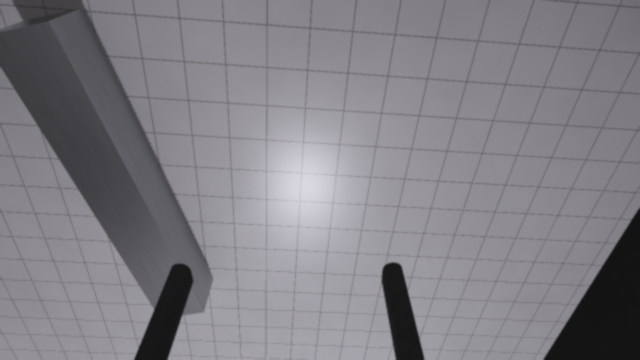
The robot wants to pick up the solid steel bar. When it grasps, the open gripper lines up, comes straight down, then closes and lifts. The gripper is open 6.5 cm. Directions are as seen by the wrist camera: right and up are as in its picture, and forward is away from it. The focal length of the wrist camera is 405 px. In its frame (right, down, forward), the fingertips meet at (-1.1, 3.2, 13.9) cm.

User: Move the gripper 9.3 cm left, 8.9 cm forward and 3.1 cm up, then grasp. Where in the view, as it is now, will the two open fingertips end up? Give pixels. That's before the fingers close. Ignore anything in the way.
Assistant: (76, 183) and (192, 182)

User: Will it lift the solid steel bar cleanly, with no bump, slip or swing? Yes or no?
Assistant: Yes

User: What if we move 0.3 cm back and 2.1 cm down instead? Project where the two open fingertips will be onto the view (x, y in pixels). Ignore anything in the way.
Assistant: (189, 340) and (383, 339)

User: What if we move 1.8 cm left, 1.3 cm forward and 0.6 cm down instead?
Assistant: (155, 282) and (328, 281)

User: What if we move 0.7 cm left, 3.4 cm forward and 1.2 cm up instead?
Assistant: (201, 226) and (353, 226)

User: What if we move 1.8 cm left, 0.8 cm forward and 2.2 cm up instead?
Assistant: (150, 208) and (329, 207)

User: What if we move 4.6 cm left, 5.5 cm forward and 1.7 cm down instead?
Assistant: (131, 283) and (267, 282)

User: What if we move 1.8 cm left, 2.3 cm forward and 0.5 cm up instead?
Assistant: (165, 248) and (328, 248)

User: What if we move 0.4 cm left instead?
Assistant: (181, 274) and (370, 273)
